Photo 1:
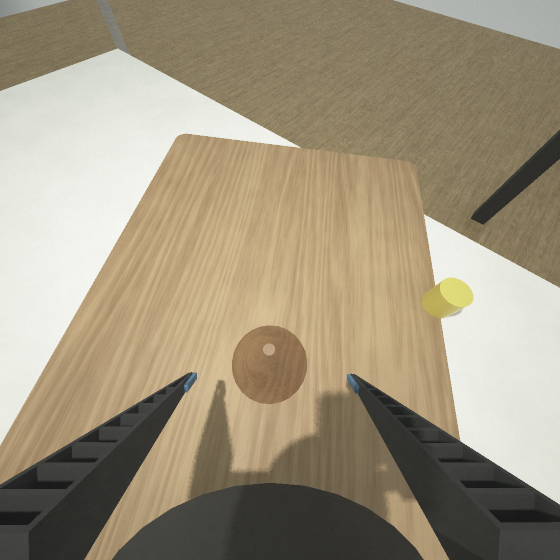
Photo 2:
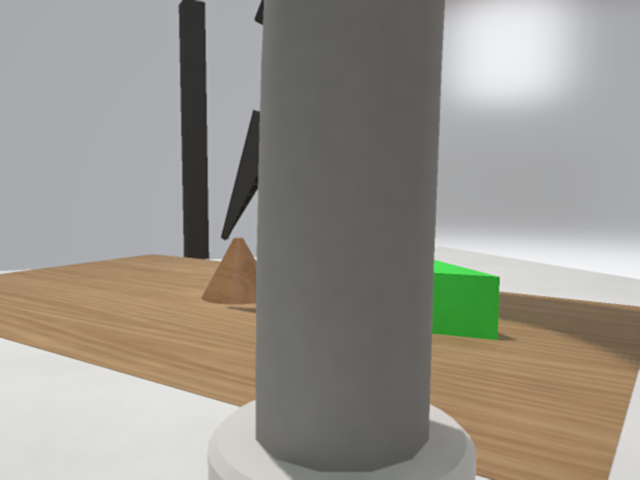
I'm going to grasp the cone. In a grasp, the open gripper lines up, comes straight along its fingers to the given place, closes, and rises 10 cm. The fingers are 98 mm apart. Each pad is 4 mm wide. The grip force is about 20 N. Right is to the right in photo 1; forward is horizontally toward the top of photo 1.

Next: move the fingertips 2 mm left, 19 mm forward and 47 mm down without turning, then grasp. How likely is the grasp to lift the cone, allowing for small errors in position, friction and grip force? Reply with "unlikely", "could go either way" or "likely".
could go either way

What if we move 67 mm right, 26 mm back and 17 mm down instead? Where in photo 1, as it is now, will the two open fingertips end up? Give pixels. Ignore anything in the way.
(298, 420) and (442, 420)

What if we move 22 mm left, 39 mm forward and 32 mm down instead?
(187, 330) and (304, 331)

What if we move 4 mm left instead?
(191, 375) and (340, 376)

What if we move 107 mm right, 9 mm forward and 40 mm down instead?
(342, 370) and (459, 371)

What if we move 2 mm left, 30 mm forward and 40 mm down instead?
(212, 343) and (327, 344)

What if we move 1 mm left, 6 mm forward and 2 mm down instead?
(198, 365) and (343, 367)

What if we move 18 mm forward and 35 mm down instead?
(212, 356) and (332, 357)

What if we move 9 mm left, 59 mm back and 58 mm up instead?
(93, 547) and (389, 545)
